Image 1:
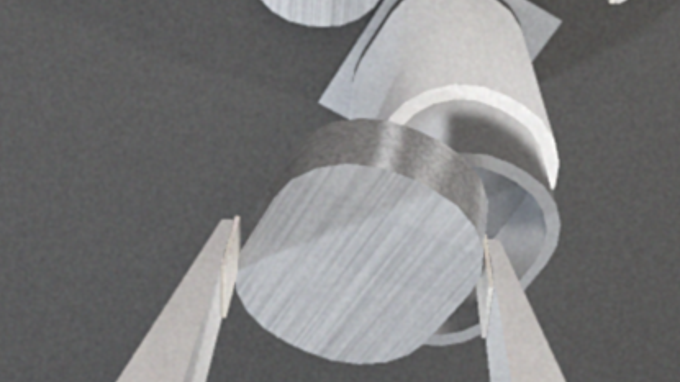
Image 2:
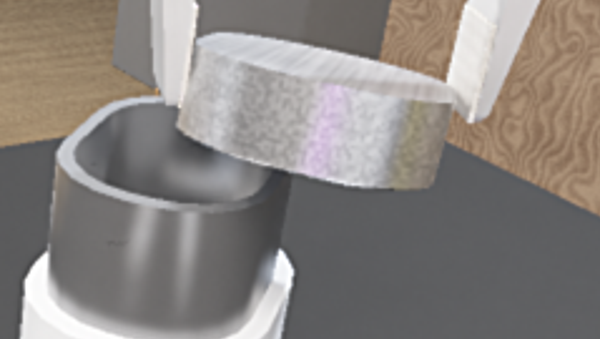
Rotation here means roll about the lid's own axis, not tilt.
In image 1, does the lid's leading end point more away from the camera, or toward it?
Away
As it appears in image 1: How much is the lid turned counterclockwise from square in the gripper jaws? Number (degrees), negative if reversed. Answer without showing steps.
-23
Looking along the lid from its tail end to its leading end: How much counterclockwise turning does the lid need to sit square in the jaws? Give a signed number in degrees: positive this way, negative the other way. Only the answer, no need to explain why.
+23
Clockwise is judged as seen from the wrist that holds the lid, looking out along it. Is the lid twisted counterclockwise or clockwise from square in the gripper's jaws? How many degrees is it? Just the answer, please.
Clockwise, 23 degrees
